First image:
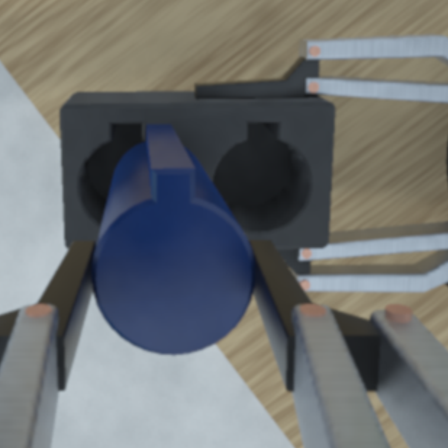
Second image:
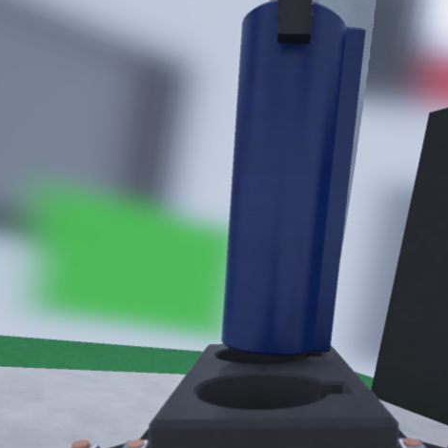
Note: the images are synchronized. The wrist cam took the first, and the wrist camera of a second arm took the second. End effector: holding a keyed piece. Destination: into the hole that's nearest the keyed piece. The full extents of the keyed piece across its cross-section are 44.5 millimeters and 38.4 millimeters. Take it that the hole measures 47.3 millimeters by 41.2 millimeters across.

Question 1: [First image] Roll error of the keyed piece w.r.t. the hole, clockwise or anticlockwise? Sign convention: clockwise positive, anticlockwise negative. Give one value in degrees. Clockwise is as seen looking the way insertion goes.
0
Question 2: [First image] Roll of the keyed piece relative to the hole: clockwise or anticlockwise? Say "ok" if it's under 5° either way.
ok
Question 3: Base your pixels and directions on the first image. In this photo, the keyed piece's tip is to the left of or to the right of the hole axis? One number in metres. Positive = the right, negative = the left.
0.0129
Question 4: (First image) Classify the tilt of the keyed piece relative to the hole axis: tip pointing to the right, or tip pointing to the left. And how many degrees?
Left, 1°
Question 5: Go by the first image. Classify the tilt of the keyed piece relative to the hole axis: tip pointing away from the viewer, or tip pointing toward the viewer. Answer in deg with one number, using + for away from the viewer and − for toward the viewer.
5
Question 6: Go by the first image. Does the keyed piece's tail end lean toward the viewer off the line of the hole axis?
Yes
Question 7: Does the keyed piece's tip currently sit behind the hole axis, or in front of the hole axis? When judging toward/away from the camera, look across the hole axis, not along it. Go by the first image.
In front
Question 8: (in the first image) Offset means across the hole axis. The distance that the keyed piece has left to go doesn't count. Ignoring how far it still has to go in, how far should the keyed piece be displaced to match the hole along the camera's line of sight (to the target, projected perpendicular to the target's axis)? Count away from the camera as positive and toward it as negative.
+2.8 mm
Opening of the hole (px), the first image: (127, 187)
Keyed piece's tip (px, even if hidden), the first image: (159, 185)
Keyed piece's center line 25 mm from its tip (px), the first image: (161, 197)
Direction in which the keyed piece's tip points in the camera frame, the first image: [-0.02, -0.12, 0.99]
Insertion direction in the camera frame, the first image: [0.00, -0.21, 0.98]
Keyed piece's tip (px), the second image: (267, 346)
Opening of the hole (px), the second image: (262, 353)
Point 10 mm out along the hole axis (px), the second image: (262, 331)
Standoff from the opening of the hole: 0.0057 m
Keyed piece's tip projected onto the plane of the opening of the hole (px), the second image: (267, 359)
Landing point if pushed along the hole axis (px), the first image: (158, 182)
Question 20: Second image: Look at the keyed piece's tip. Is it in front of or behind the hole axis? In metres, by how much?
In front, 0.0131 m
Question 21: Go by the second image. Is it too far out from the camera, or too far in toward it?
Too far in toward the camera, 13.1 mm.
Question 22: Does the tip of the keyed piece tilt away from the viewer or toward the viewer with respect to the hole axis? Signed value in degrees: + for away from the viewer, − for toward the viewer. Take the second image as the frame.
1
